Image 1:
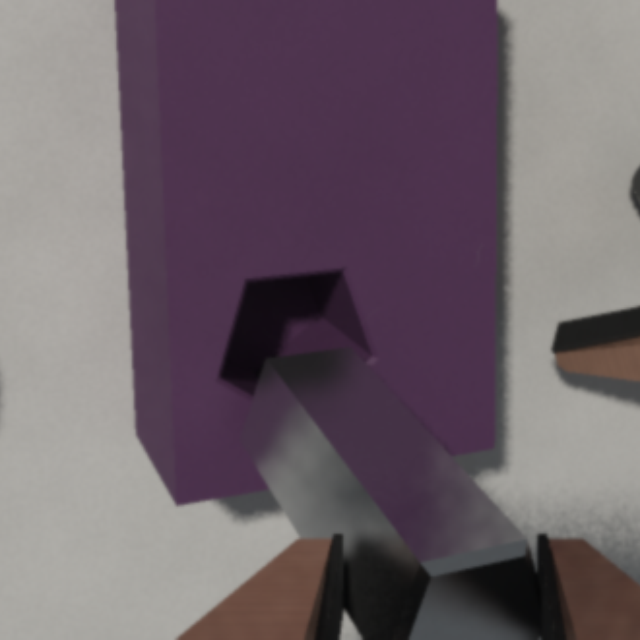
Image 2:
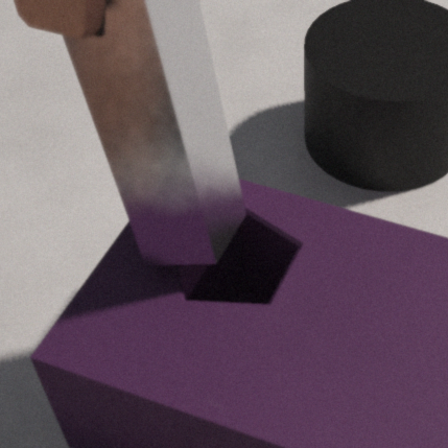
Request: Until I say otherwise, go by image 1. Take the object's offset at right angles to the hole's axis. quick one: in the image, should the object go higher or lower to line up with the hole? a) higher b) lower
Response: a
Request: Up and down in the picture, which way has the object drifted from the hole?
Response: Down
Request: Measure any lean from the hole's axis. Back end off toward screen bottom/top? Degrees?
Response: Toward screen bottom, 6.3°
